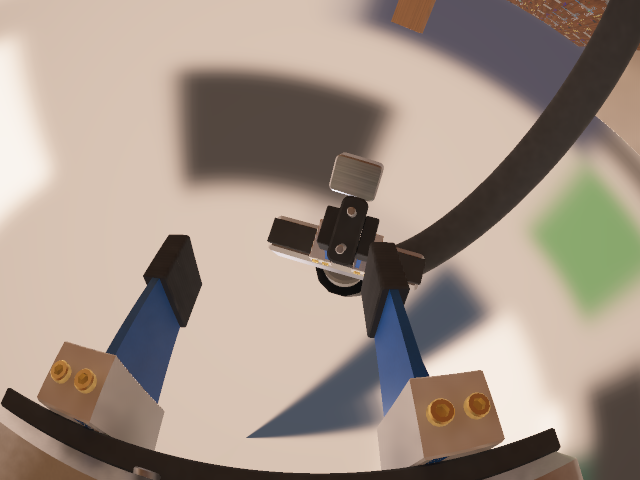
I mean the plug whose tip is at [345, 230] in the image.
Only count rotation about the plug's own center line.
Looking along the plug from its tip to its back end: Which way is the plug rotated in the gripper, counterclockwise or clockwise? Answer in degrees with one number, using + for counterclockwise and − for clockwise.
-1
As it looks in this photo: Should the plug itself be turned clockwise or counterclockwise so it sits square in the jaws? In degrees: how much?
Counterclockwise, 1°
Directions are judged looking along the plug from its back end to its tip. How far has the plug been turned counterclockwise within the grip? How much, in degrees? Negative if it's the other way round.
1
